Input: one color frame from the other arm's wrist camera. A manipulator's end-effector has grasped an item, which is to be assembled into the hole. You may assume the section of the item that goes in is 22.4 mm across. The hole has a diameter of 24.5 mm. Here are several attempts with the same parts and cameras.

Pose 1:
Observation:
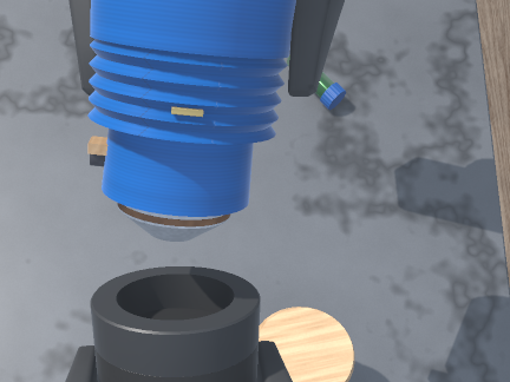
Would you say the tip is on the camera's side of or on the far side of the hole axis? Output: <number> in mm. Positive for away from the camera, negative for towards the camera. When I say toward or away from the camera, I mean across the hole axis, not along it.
+3.3
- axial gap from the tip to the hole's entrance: 12.1 mm

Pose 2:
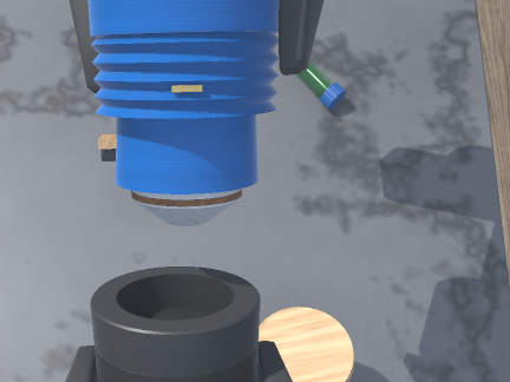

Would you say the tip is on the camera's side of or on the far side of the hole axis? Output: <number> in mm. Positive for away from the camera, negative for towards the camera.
+7.8
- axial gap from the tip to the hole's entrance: 13.4 mm

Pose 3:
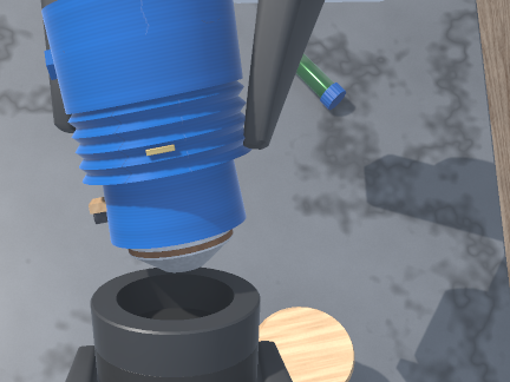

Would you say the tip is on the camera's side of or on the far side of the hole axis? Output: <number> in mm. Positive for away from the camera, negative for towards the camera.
+8.2
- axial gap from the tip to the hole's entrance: 3.5 mm

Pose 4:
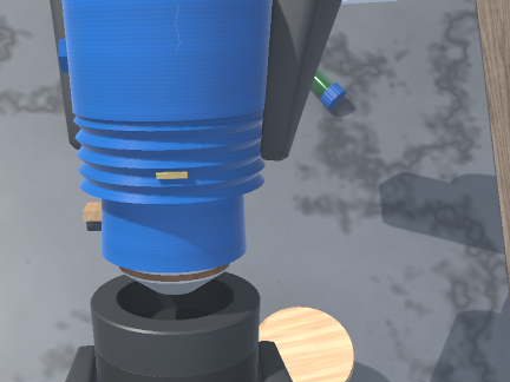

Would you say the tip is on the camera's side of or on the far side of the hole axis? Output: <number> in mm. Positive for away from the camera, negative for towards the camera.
0.0
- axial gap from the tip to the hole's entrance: 2.0 mm

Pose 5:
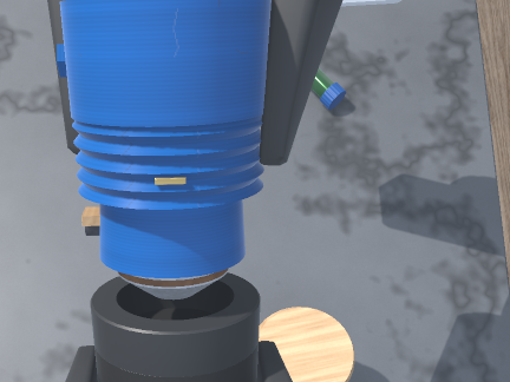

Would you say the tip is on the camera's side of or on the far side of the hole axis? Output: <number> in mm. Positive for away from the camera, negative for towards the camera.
-0.8
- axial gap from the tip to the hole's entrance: 1.3 mm

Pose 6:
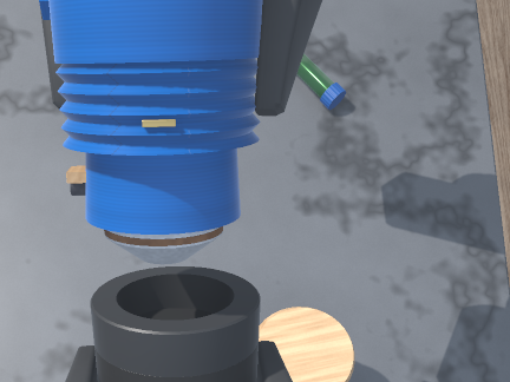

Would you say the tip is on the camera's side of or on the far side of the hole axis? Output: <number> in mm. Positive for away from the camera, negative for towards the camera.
-4.4
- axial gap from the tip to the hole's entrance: 9.9 mm

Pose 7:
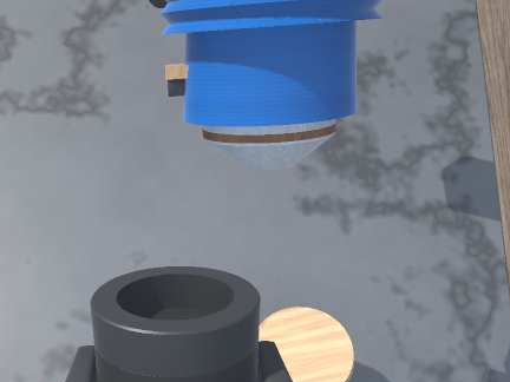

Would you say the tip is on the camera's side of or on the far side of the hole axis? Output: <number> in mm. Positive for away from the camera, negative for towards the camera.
-5.6
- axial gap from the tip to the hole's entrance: 27.3 mm

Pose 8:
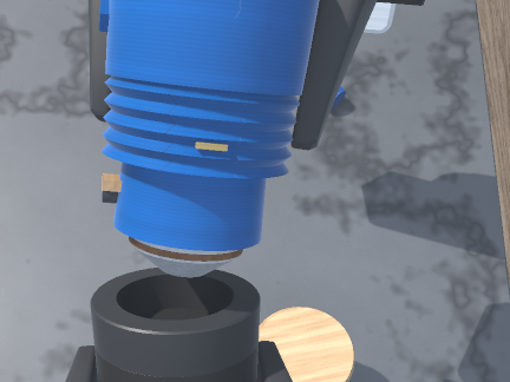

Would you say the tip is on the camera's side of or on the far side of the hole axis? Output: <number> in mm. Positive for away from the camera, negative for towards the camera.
-1.3
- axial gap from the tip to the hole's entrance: 6.0 mm
